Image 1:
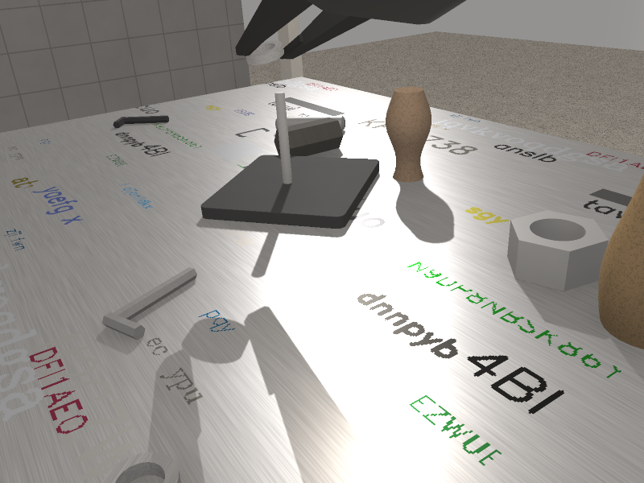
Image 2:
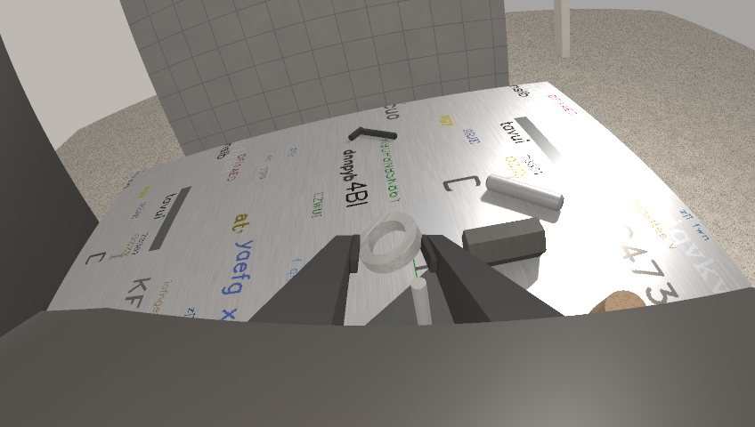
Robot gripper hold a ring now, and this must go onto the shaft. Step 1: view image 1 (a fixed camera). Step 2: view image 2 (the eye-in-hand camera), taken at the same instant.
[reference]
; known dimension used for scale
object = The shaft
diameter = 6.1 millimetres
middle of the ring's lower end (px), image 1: (266, 57)
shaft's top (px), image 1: (279, 92)
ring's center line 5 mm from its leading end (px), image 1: (263, 49)
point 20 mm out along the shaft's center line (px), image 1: (276, 58)
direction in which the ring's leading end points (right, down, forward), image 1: [0.23, 0.78, 0.59]
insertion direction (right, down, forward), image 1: [0.06, 0.89, 0.44]
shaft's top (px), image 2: (418, 283)
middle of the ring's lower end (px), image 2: (391, 246)
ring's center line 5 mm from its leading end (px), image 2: (386, 238)
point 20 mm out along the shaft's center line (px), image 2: (412, 246)
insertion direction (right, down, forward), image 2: [0.19, 0.76, 0.62]
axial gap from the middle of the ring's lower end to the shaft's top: 21.7 mm
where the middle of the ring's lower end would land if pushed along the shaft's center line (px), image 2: (400, 286)
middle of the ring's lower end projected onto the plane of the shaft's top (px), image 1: (269, 94)
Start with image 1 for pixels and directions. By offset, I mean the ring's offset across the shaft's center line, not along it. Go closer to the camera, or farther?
Farther.
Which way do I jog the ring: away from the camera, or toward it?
away
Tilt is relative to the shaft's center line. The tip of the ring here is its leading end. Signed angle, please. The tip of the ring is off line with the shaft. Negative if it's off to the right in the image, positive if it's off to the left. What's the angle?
-11°
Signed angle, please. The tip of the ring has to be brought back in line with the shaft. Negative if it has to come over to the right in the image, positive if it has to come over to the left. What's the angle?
11°
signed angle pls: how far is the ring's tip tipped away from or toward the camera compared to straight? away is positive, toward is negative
+10°
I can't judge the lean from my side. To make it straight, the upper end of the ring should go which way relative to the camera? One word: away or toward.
away
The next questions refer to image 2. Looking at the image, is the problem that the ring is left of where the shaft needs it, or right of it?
It's left of it.
